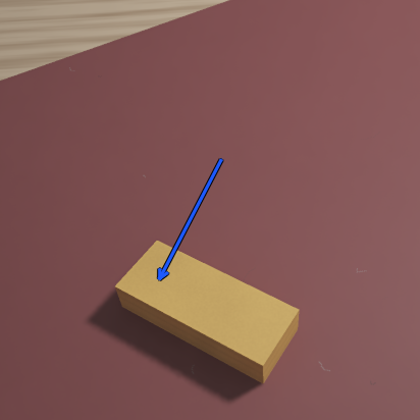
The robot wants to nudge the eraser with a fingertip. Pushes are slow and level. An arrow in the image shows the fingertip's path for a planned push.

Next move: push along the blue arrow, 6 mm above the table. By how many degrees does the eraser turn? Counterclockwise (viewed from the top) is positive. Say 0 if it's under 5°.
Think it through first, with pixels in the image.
The push goes from [221, 160] to [159, 278].
In the image, it goes mostly down.
The center of mass is at [207, 308].
The push's line passes left of the center of mass.
Pushing down, left of the center of mass, turns it counterclockwise.
Answer: 29
